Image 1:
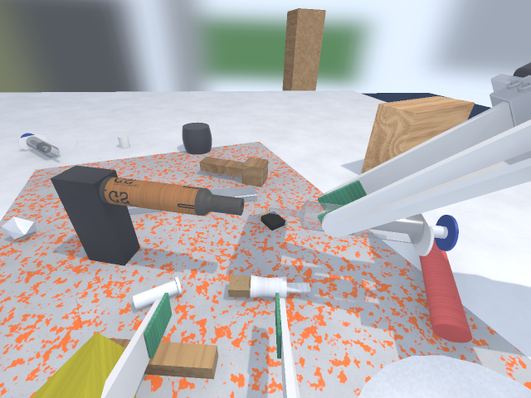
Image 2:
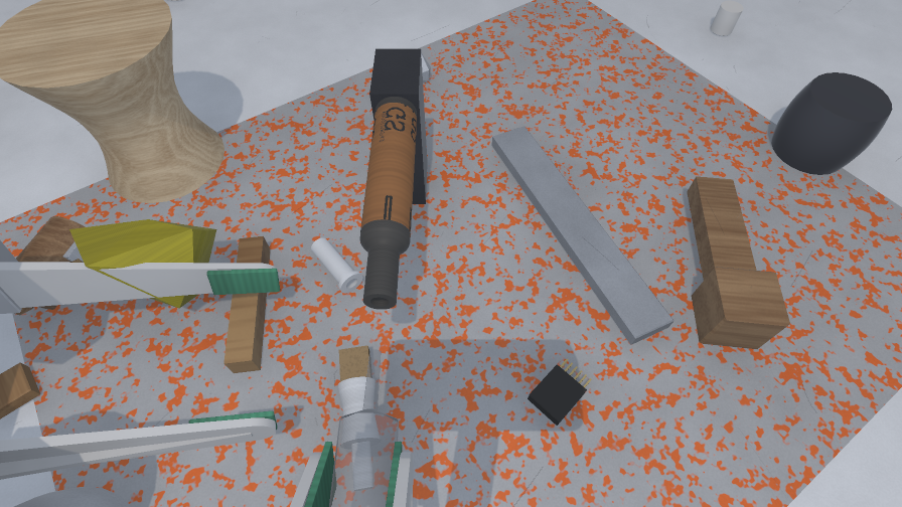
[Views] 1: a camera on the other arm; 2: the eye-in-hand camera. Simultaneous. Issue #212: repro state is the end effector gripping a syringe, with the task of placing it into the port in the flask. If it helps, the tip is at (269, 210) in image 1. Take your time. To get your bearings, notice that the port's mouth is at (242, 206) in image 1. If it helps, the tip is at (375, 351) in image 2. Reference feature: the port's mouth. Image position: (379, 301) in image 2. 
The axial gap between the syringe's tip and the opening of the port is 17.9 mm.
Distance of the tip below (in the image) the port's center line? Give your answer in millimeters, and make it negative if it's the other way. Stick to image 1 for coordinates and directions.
0.0
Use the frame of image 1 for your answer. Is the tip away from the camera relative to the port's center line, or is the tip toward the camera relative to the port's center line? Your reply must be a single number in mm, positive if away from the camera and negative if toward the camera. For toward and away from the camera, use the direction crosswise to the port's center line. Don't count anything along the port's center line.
0.0
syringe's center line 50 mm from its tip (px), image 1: (350, 220)
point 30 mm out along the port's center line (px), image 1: (288, 212)
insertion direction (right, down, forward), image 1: [-0.98, -0.12, 0.13]
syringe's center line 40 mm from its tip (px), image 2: (363, 487)
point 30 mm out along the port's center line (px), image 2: (372, 388)
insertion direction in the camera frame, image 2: [0.00, -0.84, 0.55]
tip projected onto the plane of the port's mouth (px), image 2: (379, 301)
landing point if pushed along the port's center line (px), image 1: (242, 206)
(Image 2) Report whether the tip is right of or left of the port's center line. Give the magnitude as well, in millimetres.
0.0 mm
